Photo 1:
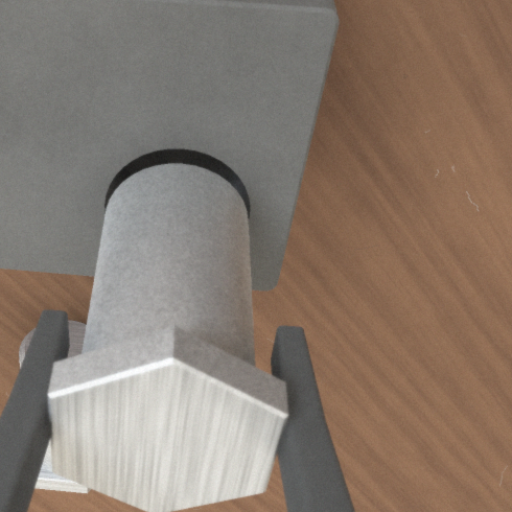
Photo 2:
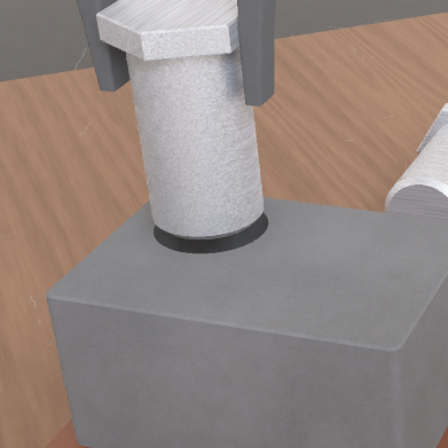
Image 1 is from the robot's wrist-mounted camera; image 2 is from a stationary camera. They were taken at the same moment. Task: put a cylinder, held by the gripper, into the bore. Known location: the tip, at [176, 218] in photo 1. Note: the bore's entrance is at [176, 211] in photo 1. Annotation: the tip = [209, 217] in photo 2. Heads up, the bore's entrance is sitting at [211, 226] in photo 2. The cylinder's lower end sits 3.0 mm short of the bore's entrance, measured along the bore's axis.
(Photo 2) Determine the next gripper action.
It's lined up and straight, so push it straight in.
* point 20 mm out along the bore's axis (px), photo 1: [172, 272]
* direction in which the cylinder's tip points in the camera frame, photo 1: [0.08, -0.70, 0.71]
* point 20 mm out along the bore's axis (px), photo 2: [202, 159]
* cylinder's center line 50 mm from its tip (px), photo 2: [185, 41]
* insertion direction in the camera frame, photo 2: [0.00, 0.84, 0.54]
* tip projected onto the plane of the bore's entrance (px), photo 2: [210, 227]
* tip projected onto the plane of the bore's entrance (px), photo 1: [176, 210]
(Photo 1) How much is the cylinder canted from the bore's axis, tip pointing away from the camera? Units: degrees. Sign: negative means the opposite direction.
0
